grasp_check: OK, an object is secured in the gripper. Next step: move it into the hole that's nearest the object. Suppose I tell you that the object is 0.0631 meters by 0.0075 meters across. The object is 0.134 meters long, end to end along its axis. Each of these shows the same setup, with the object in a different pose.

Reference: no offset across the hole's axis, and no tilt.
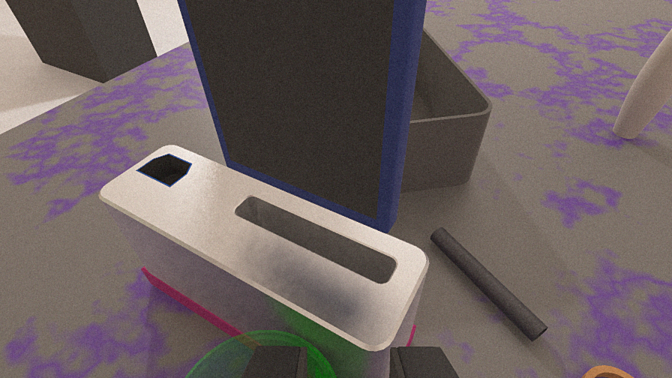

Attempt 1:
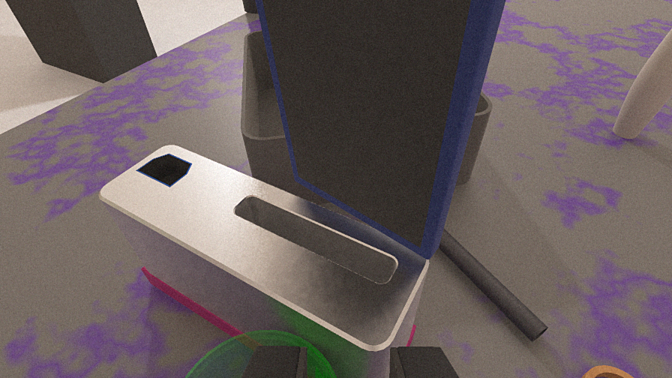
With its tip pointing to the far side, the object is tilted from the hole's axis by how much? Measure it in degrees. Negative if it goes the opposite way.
5
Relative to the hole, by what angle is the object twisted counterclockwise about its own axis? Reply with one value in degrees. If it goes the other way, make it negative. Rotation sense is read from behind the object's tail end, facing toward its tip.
-9
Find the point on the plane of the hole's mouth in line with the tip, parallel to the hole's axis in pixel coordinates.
[359, 217]

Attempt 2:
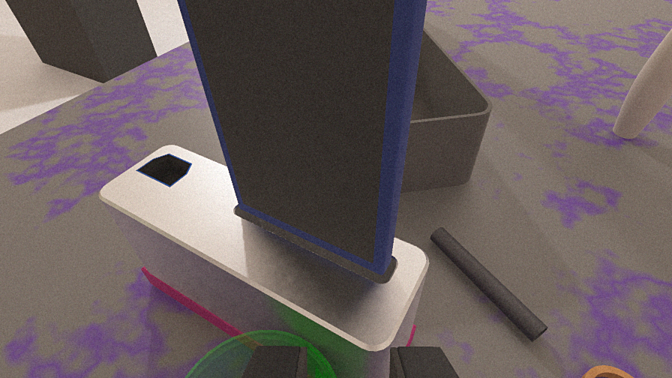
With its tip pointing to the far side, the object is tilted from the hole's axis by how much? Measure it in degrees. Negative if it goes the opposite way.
0
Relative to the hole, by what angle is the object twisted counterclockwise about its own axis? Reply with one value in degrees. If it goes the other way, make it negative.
0
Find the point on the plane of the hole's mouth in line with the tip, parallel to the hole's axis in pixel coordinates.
[309, 234]

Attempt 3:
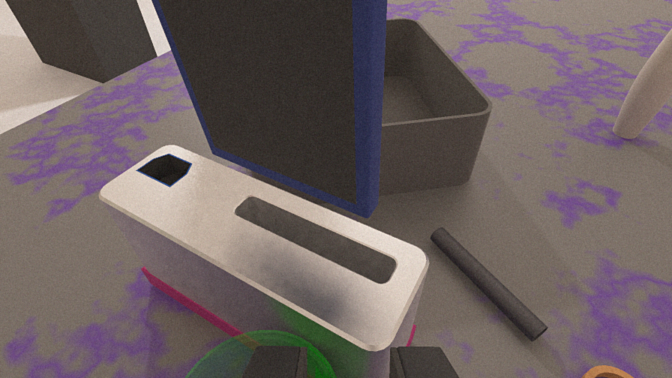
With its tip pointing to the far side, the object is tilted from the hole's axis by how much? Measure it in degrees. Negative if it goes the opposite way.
3
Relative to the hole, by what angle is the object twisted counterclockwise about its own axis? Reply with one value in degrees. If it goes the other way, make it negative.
0
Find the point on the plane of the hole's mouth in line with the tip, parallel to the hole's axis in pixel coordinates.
[296, 227]

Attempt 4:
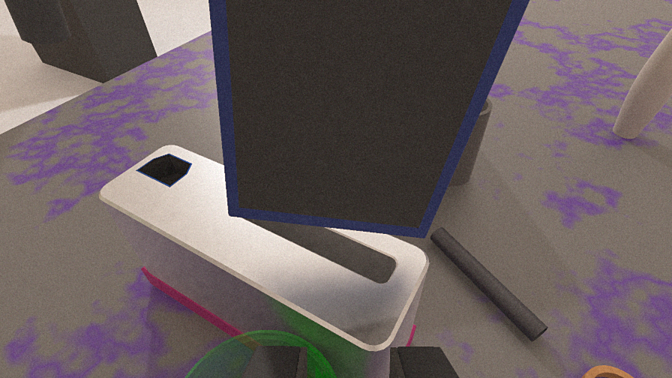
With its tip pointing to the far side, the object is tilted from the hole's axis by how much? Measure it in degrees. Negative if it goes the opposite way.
-2
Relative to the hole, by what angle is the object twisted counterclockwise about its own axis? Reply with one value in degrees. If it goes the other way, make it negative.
29
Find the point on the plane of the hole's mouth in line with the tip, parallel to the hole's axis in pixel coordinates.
[330, 252]

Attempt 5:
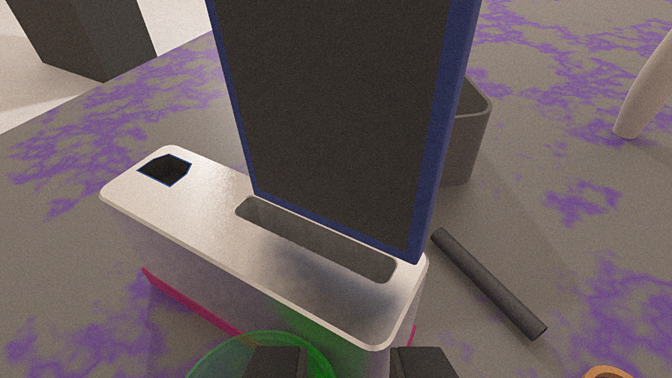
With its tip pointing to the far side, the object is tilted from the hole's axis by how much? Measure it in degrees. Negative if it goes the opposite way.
0
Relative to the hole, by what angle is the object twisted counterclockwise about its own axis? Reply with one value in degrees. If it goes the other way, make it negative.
0
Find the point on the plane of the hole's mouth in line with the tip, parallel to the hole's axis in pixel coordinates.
[333, 243]

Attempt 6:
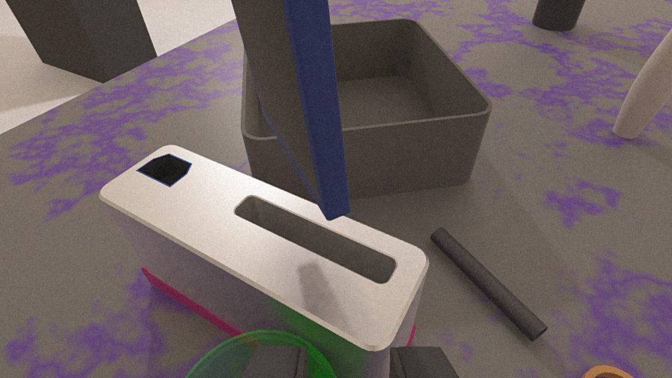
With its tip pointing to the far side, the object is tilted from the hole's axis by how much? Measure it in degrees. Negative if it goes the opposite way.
1
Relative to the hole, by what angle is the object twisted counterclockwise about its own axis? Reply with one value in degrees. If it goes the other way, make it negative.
-35
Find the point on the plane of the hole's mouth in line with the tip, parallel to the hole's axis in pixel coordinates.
[306, 214]

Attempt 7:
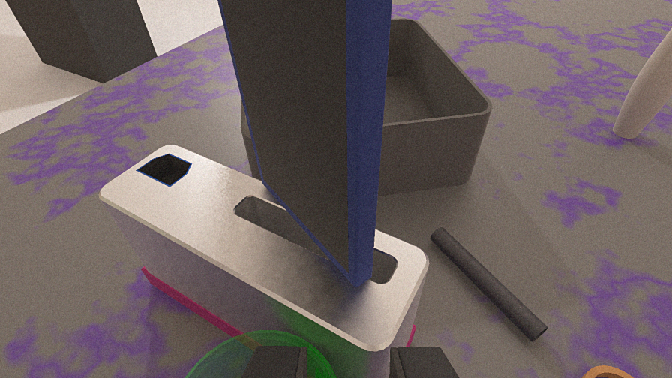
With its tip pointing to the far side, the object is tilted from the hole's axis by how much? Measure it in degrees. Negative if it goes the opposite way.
2
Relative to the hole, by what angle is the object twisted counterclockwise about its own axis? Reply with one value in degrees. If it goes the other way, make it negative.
-22
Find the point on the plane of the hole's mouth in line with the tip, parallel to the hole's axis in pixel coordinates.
[310, 226]
